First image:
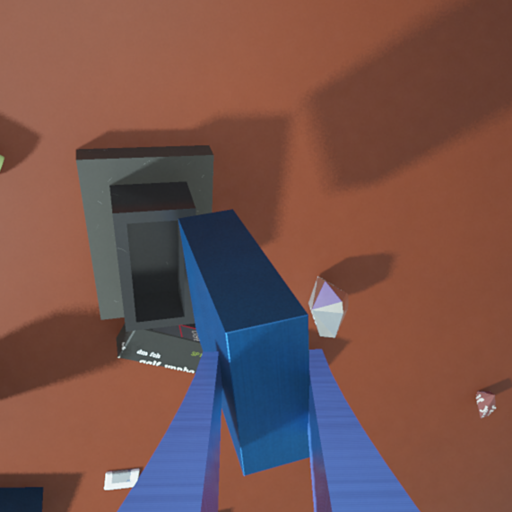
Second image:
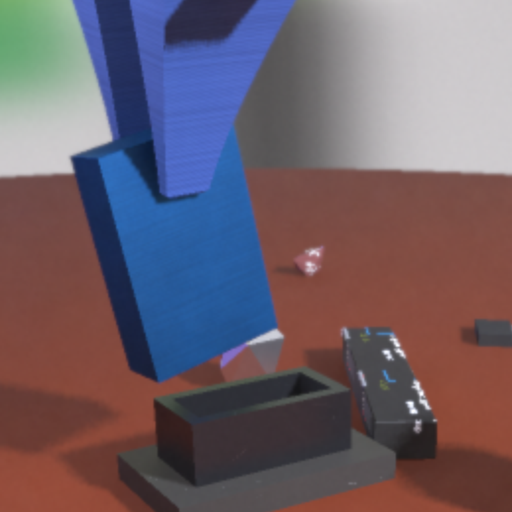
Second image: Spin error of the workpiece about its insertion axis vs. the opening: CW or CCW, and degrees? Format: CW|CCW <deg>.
CCW 6
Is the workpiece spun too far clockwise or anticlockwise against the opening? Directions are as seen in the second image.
anticlockwise
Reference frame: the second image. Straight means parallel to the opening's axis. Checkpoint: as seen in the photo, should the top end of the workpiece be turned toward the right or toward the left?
right
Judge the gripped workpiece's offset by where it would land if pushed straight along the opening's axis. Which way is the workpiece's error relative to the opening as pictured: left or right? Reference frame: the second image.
Left
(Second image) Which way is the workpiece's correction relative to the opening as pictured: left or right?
Right
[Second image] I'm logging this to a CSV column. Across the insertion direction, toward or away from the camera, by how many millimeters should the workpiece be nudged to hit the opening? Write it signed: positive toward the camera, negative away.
14.5
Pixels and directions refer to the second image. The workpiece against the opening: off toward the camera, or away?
away
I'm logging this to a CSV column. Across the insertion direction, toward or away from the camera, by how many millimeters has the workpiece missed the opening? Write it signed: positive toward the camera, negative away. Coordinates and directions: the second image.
-14.5
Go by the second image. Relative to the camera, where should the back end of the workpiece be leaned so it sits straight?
Away from the camera
